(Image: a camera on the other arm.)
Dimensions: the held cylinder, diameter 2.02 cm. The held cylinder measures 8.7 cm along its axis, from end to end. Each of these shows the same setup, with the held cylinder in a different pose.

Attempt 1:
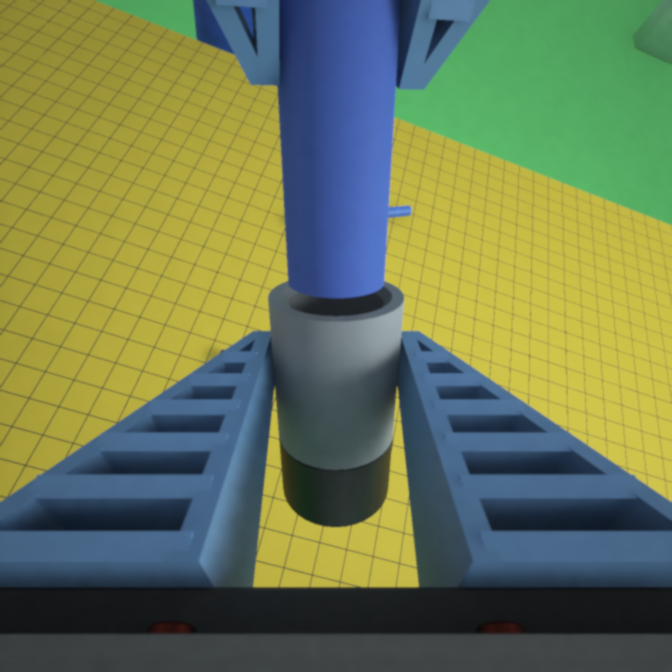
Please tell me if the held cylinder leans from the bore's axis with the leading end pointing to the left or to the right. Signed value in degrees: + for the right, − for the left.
0

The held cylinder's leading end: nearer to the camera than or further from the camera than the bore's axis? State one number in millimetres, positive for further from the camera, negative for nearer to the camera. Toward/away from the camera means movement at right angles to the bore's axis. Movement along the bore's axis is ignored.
0

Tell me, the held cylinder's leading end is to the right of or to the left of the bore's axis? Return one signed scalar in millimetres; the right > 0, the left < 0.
0

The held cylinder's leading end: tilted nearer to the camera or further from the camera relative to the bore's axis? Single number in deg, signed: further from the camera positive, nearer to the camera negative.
0
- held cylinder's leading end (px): (336, 281)
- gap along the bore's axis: 3 mm

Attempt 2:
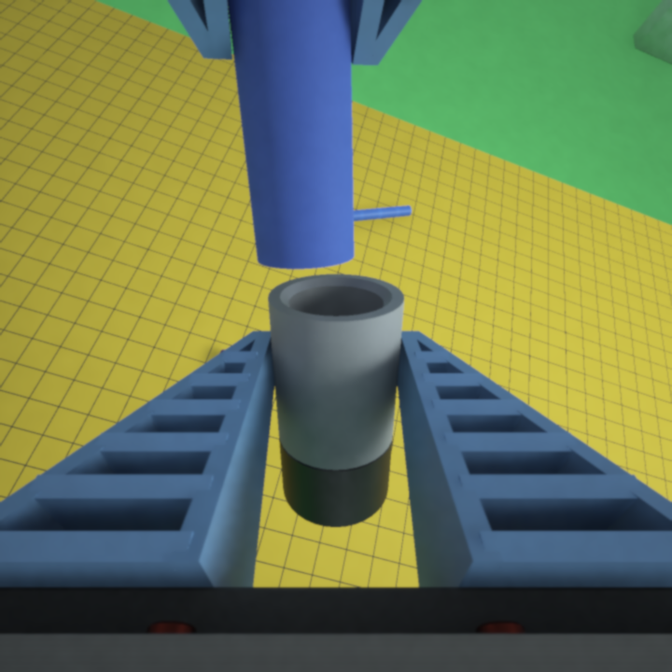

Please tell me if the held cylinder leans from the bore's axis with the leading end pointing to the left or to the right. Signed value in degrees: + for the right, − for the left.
+2

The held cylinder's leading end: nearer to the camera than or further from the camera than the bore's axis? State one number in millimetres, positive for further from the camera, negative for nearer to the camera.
+2

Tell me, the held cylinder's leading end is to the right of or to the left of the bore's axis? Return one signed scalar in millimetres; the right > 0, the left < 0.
-6

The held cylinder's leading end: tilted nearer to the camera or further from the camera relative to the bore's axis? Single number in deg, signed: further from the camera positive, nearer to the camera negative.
-2
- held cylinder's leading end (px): (306, 257)
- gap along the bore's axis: 8 mm

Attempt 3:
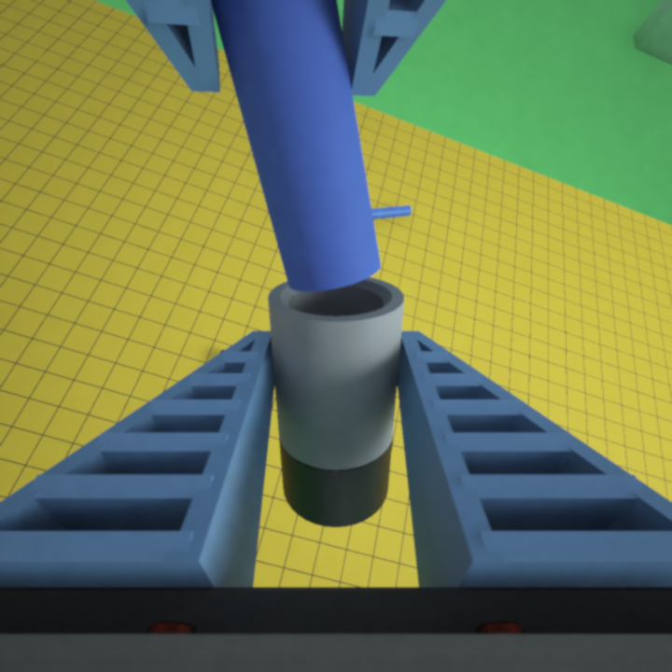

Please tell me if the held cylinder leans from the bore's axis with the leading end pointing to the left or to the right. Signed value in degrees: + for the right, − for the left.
+12

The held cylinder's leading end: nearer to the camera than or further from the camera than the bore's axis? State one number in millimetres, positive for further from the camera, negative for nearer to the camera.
+2

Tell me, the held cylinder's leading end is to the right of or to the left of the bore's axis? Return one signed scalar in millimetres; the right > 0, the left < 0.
0

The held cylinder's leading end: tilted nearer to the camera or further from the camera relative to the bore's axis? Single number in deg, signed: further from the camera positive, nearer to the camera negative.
-1
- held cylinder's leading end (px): (334, 274)
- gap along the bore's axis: 4 mm

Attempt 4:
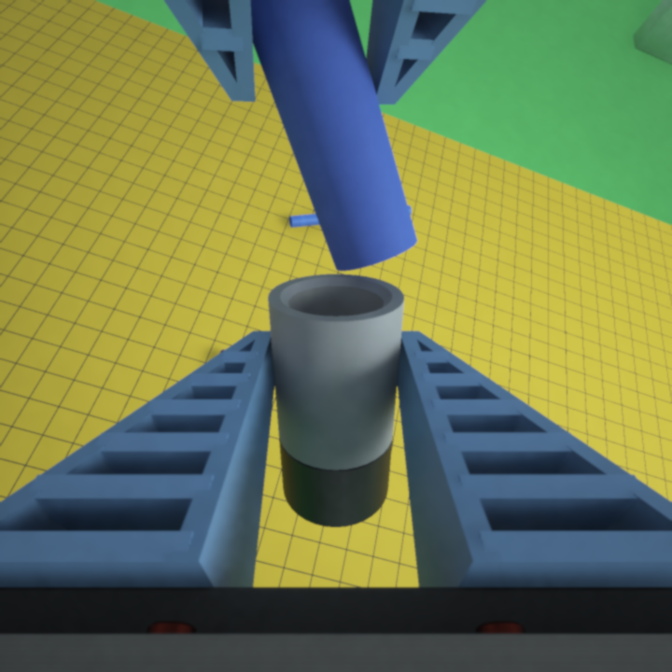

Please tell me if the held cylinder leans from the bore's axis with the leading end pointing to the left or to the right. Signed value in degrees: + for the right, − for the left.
+20

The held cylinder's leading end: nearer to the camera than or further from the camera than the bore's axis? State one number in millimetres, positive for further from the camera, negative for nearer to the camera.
+13

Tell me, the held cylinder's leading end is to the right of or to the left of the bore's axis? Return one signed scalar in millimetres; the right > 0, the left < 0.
+9

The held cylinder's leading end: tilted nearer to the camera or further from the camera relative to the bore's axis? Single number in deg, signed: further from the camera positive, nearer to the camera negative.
-3
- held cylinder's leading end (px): (375, 253)
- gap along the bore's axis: 5 mm

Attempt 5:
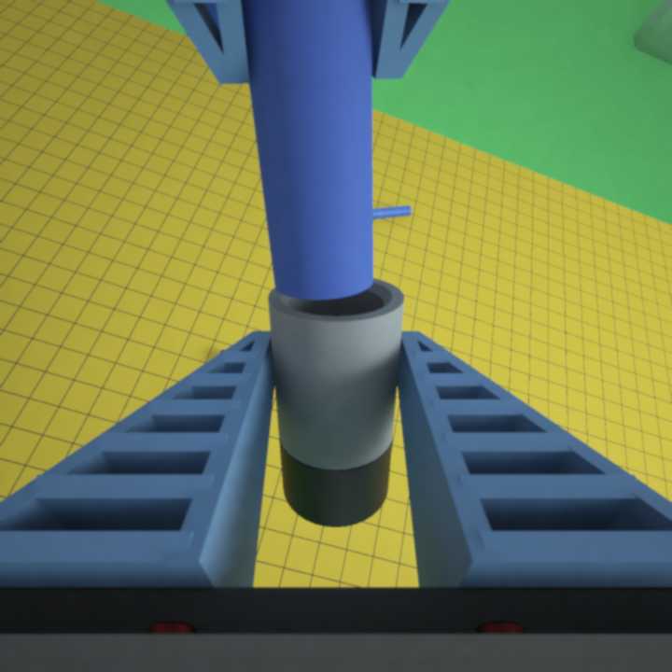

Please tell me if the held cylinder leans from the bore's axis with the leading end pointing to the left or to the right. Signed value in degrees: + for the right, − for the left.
+3

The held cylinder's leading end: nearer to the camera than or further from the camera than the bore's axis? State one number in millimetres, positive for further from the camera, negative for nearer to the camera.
-2

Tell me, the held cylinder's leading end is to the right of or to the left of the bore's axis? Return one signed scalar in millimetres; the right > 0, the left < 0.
-2

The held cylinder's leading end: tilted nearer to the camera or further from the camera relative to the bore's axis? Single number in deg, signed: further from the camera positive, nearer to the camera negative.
+1
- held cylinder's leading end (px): (324, 281)
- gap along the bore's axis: 3 mm

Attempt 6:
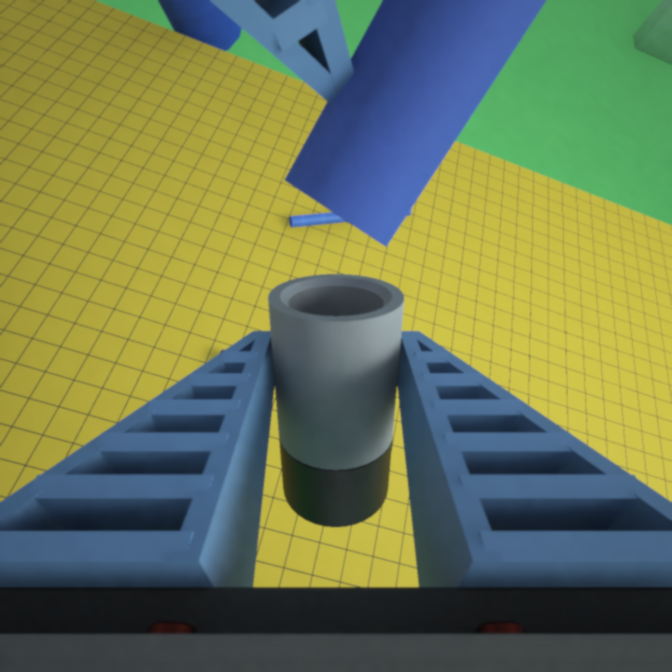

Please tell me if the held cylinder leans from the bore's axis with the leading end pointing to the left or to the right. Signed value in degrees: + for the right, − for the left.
-32

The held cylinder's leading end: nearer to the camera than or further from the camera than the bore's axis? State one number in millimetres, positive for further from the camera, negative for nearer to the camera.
-11

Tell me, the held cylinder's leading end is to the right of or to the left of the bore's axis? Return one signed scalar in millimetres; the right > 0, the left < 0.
0

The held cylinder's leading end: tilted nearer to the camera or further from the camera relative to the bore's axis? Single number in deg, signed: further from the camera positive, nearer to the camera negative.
-9
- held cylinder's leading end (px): (336, 214)
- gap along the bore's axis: 18 mm
